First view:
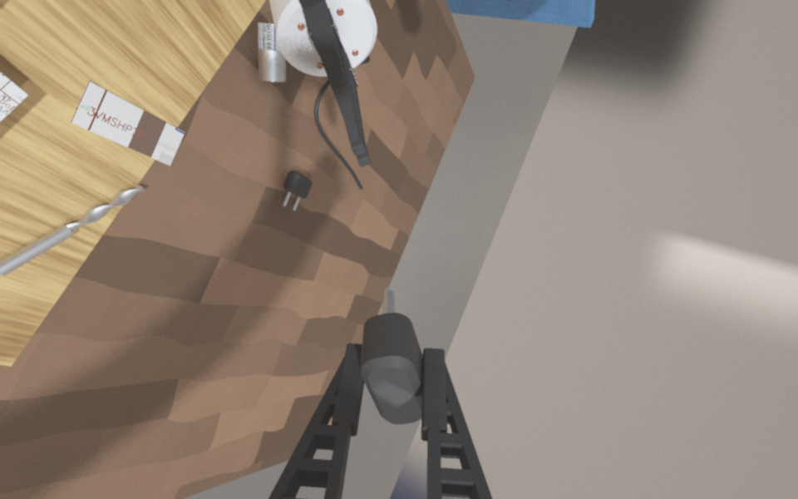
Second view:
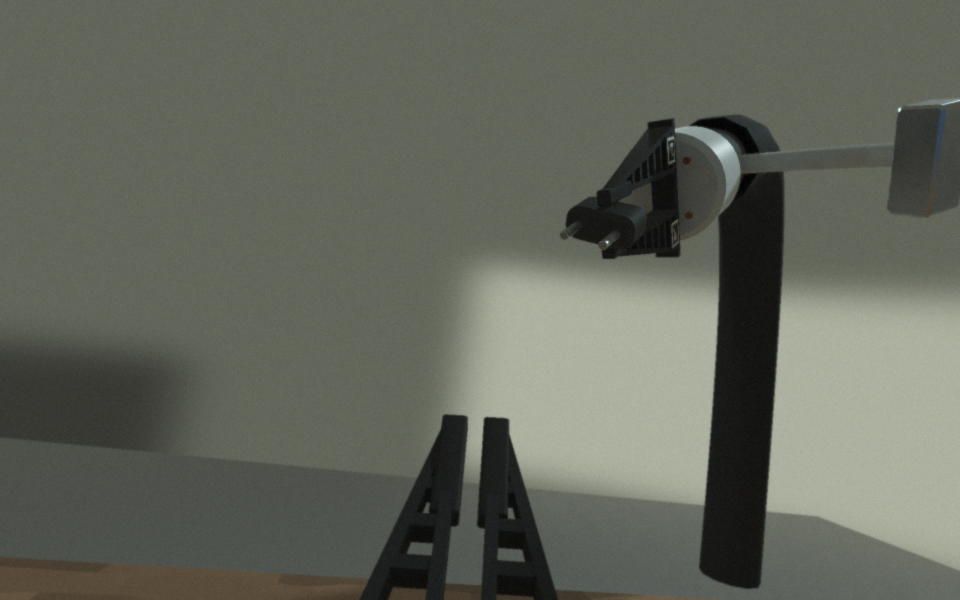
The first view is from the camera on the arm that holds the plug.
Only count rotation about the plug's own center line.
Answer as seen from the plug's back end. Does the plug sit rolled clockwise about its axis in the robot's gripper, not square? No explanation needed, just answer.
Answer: No
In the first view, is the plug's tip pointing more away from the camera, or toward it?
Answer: Away
